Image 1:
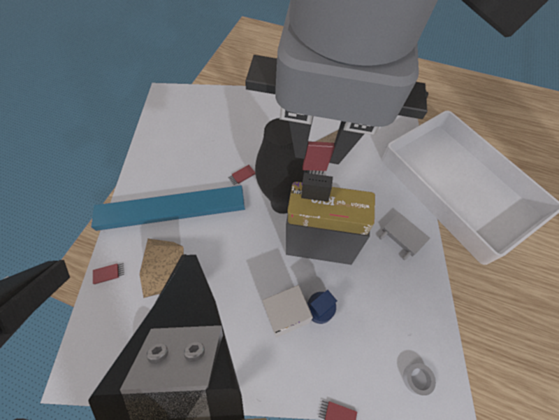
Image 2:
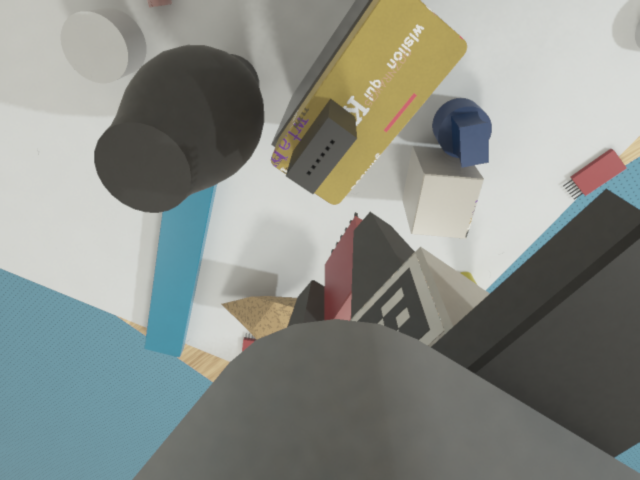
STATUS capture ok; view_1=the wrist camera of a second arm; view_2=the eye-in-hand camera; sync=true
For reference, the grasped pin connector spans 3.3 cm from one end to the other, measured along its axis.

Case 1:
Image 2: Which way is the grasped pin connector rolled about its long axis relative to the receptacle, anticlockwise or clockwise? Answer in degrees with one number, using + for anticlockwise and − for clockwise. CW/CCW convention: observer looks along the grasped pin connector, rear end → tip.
8
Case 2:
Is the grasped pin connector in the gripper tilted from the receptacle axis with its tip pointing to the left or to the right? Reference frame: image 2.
Left
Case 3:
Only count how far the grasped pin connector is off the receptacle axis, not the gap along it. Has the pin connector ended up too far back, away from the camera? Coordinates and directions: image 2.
Yes
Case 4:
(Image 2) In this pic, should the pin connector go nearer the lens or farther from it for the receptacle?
Nearer
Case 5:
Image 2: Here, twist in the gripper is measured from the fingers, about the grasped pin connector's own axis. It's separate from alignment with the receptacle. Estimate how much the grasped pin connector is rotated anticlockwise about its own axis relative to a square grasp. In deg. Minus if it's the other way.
8
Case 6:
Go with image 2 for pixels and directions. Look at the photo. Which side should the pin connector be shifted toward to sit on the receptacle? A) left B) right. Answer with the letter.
A
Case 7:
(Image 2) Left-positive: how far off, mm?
-8 mm
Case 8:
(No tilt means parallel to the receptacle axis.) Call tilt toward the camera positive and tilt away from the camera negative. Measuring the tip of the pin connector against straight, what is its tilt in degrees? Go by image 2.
-3°
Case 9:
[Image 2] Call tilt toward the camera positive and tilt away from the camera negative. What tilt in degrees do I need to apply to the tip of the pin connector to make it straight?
+3°
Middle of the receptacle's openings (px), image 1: (317, 180)
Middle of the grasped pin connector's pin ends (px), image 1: (313, 173)
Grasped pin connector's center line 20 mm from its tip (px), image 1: (317, 156)
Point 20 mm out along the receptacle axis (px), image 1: (320, 165)
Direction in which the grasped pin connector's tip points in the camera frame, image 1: [-0.07, 0.45, 0.89]
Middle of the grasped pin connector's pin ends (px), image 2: (344, 232)
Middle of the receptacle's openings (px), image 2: (320, 158)
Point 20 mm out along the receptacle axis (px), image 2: (316, 184)
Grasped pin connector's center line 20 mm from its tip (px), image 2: (347, 271)
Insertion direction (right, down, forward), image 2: [0.05, -0.52, 0.85]
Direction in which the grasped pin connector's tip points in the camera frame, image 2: [0.01, -0.47, 0.88]
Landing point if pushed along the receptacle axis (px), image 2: (344, 189)
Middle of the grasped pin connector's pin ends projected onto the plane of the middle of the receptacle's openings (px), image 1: (310, 192)
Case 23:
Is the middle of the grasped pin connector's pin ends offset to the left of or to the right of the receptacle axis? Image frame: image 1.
Left
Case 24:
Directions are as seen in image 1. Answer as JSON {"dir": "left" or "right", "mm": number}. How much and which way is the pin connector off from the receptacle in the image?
{"dir": "left", "mm": 4}
